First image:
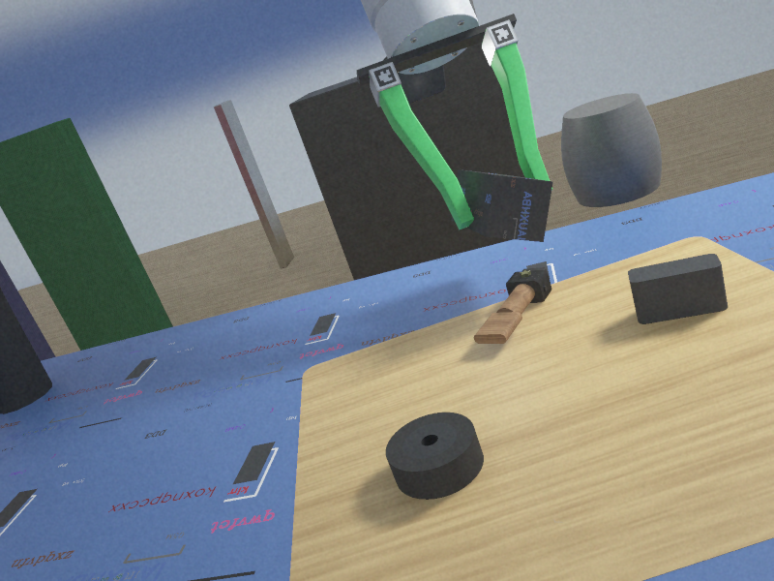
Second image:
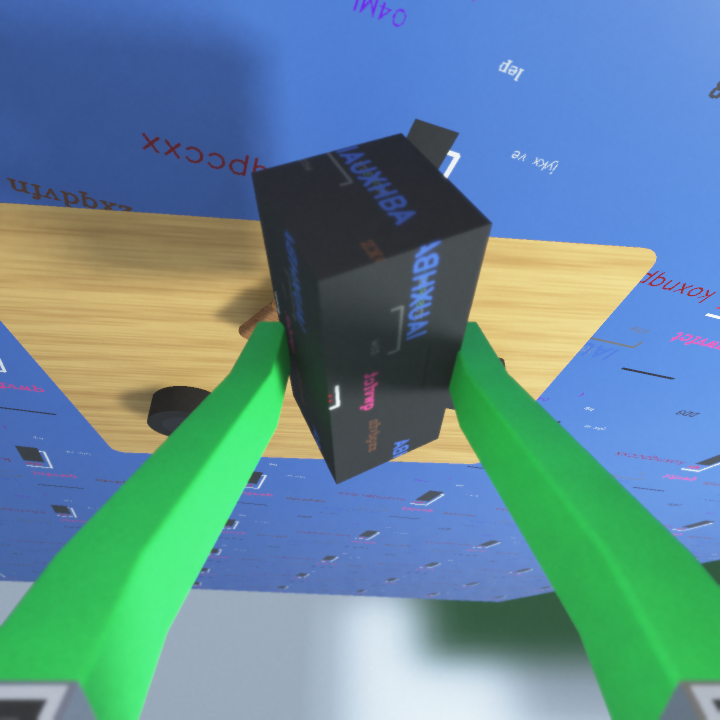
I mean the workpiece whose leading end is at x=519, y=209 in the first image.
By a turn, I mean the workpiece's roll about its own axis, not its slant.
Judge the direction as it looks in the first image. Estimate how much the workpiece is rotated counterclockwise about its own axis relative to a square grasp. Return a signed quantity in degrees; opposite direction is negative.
-26
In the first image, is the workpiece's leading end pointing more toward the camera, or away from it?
Toward
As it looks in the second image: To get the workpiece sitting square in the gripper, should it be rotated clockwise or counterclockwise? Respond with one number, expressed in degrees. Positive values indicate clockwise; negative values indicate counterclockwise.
26
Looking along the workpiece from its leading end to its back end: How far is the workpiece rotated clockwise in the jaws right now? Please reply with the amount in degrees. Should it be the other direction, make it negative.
26
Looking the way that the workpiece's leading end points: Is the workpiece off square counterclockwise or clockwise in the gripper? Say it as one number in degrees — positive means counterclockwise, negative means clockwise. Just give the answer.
26
